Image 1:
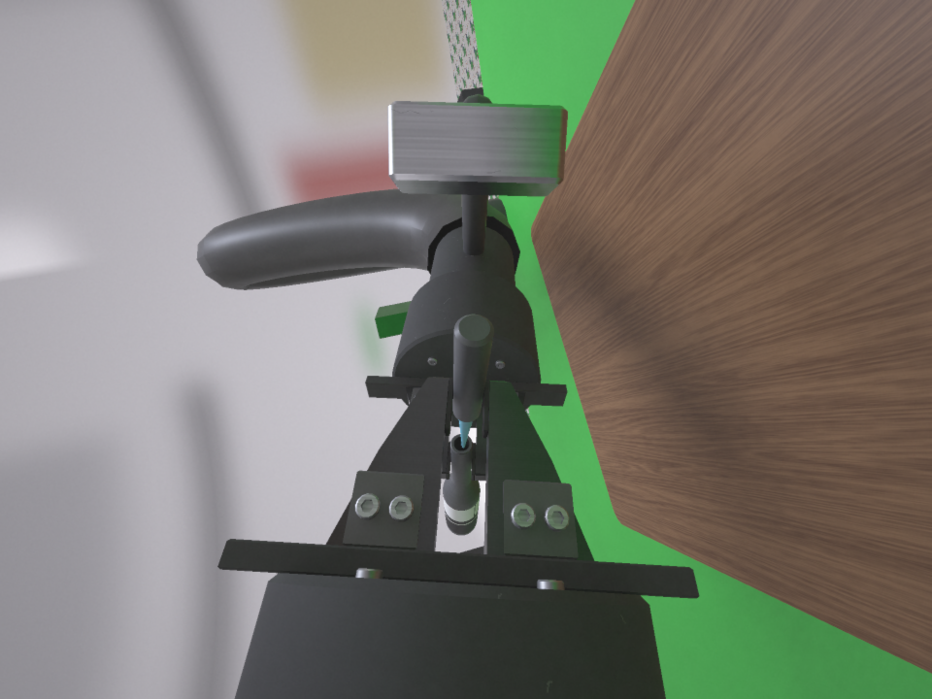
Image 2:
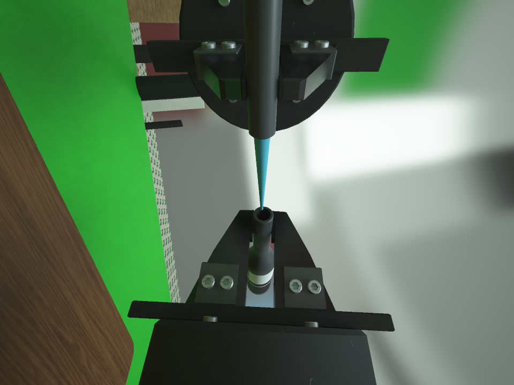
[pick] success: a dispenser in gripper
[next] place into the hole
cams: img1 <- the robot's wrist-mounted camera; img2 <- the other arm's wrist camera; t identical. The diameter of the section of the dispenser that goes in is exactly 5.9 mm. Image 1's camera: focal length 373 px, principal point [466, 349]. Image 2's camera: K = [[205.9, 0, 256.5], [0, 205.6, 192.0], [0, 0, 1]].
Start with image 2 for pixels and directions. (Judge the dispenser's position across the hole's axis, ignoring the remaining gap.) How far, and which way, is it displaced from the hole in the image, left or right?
0.9 mm left
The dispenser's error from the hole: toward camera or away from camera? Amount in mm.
Away from camera, 1.9 mm.
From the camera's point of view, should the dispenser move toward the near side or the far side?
Toward the near side.
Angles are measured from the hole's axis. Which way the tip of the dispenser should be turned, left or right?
It should be turned to the left.
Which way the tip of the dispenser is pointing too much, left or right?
It points too much to the right.
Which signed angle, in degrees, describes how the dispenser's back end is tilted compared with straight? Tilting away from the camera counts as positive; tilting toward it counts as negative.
+8°
